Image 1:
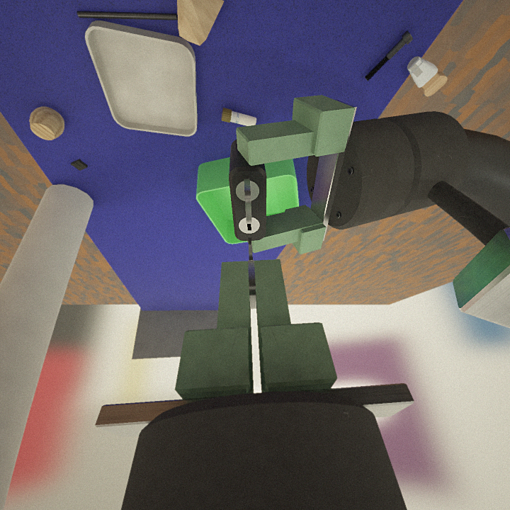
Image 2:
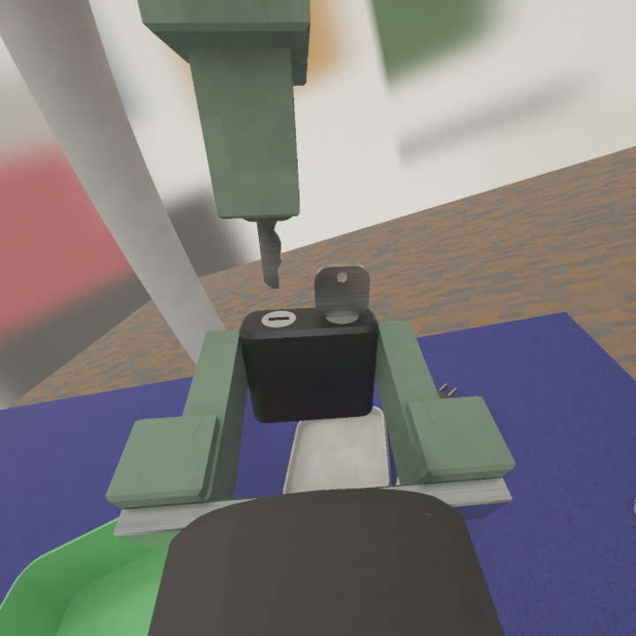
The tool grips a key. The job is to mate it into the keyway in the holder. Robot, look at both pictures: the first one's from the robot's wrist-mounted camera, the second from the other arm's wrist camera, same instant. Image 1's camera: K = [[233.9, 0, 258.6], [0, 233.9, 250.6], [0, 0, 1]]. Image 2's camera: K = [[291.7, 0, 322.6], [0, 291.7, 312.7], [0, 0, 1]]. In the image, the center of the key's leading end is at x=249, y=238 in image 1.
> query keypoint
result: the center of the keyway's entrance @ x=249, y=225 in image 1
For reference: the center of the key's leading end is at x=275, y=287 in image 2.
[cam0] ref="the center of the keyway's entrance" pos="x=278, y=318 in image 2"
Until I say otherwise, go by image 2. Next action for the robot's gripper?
It's lined up and straight, so guide it straight in.
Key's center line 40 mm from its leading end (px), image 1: x=252, y=290
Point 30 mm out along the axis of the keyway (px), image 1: x=250, y=257
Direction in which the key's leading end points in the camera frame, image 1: [-0.06, -0.70, 0.71]
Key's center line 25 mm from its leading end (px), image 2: x=268, y=221
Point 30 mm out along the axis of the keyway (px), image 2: x=271, y=245
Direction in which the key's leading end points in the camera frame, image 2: [0.02, 0.89, 0.46]
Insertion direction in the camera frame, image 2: [0.02, 0.89, 0.46]
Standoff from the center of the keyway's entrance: 13.7 mm
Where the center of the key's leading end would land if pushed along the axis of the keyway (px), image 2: x=278, y=318
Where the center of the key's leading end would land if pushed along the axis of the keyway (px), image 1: x=249, y=225
